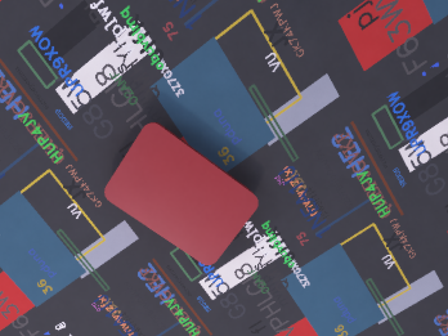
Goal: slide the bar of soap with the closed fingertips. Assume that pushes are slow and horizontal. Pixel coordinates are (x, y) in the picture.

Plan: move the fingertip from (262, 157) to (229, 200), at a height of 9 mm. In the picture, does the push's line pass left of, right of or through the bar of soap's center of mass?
Right of it

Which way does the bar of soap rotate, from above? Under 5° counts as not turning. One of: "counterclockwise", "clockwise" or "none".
clockwise
